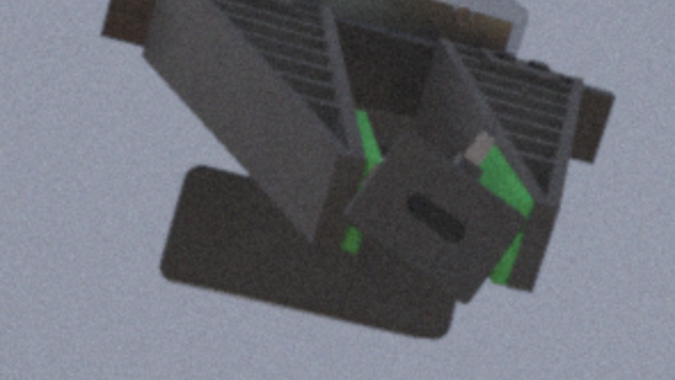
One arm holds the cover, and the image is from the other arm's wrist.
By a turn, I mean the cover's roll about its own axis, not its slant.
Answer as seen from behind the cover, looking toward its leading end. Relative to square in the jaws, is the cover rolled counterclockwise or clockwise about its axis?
counterclockwise
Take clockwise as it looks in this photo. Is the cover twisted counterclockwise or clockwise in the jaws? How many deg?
clockwise, 22°
